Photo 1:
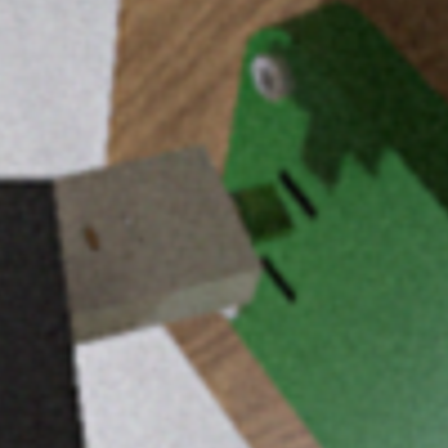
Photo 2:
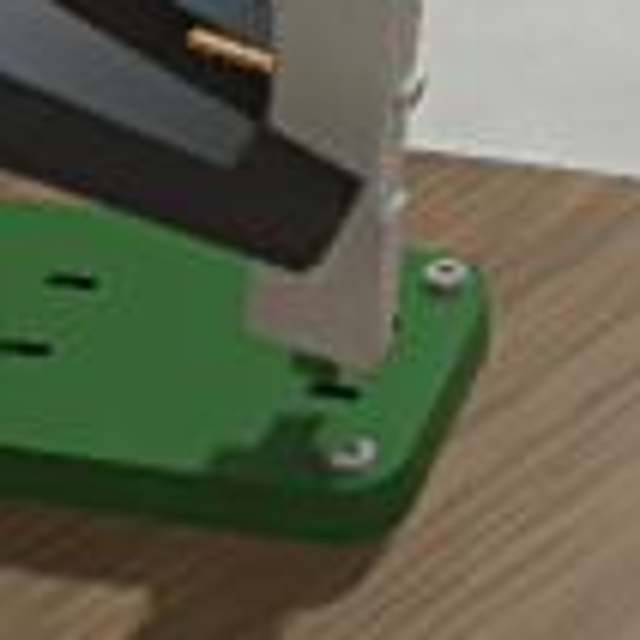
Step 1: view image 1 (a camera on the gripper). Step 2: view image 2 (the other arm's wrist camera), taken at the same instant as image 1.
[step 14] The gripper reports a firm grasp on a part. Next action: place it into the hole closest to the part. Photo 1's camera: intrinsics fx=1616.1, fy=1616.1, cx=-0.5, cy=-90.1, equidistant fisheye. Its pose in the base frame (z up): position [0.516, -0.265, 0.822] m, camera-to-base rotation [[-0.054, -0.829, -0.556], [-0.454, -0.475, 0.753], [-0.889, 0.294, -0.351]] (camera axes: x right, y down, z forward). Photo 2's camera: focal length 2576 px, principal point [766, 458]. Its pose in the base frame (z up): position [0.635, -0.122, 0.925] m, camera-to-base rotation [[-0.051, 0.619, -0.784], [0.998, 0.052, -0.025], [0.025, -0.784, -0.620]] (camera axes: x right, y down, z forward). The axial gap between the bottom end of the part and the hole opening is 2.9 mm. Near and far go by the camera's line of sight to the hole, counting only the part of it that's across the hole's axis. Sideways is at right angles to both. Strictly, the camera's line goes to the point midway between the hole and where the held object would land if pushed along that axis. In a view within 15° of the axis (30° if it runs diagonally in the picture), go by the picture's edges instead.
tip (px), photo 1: [282, 208]
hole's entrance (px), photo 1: [297, 194]
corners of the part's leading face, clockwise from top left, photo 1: [273, 180], [296, 227], [292, 236], [269, 190]
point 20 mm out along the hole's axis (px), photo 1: [115, 274]
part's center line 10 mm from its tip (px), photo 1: [184, 232]
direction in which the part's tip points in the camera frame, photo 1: [0.95, -0.16, 0.26]
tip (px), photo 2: [315, 375]
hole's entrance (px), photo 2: [333, 391]
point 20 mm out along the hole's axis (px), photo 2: [318, 240]
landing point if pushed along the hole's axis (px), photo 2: [317, 396]
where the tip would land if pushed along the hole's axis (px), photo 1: [307, 197]
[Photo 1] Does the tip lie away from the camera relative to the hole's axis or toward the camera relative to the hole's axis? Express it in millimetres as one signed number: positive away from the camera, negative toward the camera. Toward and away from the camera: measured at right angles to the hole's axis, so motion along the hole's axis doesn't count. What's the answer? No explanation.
-1.8
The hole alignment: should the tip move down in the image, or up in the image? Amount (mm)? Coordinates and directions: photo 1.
0.6 mm up
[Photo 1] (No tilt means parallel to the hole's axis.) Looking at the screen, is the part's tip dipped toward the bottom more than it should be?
Yes
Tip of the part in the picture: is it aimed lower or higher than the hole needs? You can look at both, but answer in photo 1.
lower
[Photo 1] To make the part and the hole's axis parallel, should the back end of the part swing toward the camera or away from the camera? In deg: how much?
3° toward
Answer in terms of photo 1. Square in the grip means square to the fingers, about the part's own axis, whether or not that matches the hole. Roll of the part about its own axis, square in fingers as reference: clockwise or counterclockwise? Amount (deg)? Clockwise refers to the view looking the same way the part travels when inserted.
Hard to tell from this view: somewhere between 22° clockwise and 11° counterclockwise. A closer look or another angle would help.
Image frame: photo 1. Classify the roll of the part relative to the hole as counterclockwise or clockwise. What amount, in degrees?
Can't tell exactly from this view: somewhere between 27° clockwise and 6° counterclockwise. A closer look or another angle would help.
